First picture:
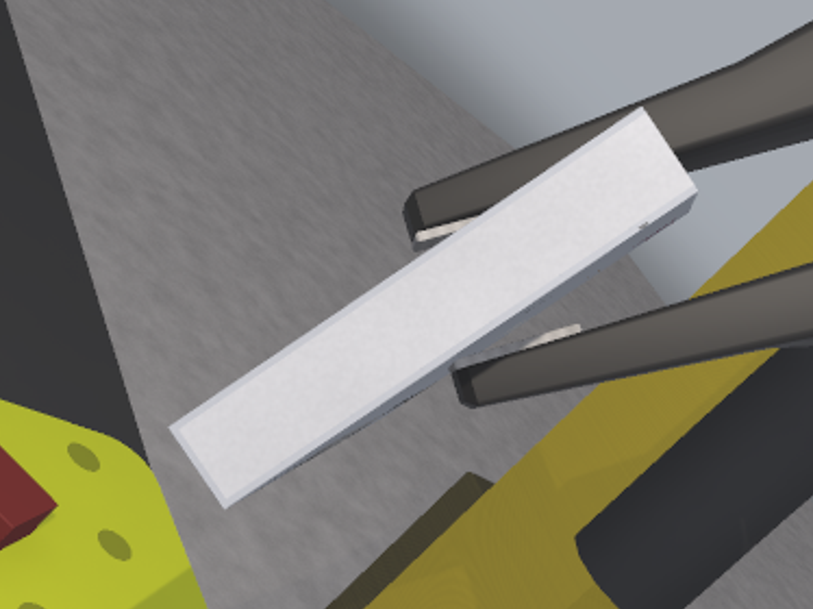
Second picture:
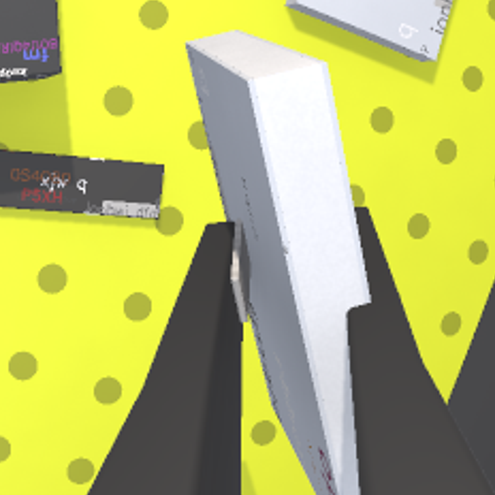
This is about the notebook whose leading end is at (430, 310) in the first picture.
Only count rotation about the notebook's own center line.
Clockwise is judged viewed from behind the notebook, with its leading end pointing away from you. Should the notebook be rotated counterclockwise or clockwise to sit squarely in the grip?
Counterclockwise
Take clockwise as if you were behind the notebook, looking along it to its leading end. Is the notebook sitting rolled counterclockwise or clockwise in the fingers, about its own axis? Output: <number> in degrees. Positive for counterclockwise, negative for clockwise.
-17
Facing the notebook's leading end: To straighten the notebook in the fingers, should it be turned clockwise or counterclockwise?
Clockwise
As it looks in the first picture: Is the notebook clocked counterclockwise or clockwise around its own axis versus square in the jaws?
Counterclockwise
